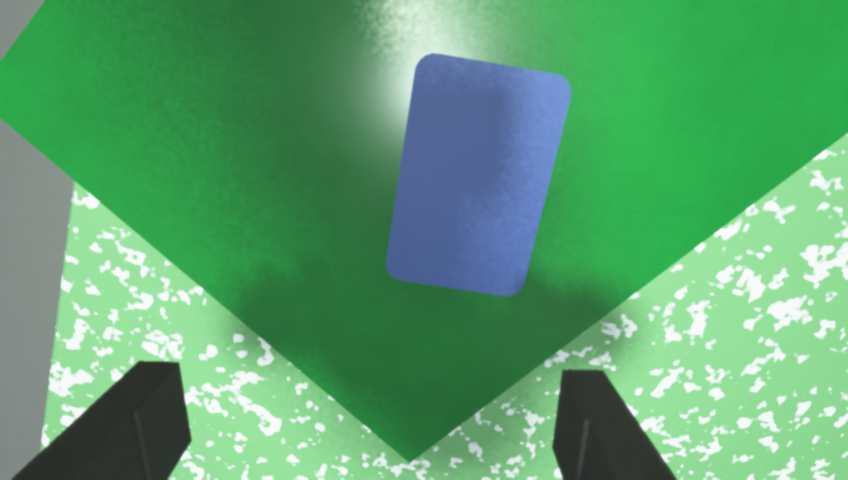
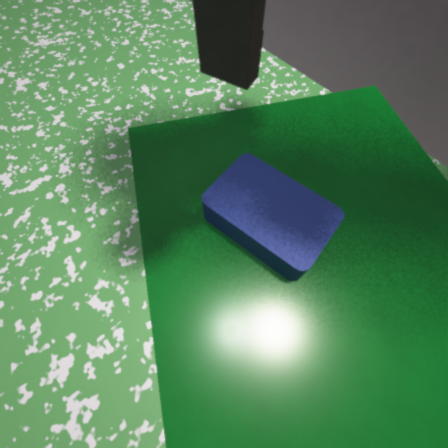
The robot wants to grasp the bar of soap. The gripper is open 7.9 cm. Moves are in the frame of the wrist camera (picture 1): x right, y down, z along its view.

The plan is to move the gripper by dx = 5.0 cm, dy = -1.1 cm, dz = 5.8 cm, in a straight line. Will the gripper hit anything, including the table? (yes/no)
no
